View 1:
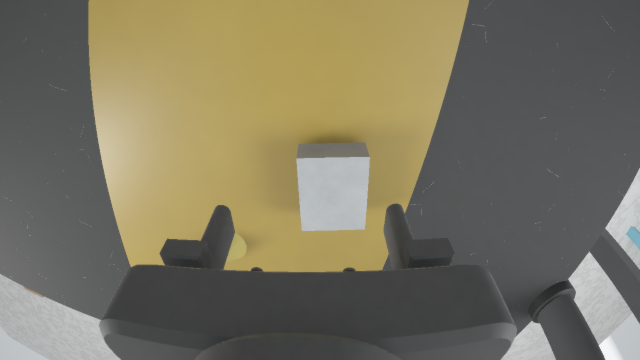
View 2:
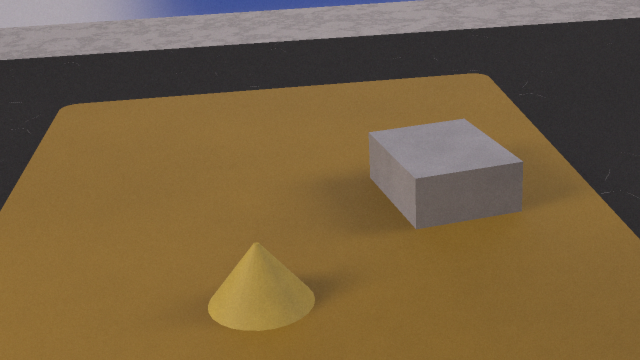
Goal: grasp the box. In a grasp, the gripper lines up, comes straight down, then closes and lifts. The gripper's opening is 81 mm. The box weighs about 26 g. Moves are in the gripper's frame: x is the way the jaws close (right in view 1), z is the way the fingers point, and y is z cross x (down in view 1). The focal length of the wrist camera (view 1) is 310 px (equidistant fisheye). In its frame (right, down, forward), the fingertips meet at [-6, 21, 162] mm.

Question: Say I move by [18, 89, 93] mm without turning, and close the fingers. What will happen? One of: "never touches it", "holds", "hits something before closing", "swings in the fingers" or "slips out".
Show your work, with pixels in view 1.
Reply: Open fingertips: [290, 232] and [376, 231]
Their height above the table: 11 mm
Way in: clear.
Between the pads: nothing. They close 4 mm to the side of it.
Answer: never touches it

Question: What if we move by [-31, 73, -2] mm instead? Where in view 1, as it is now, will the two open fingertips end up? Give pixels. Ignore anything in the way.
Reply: [210, 300] and [325, 305]
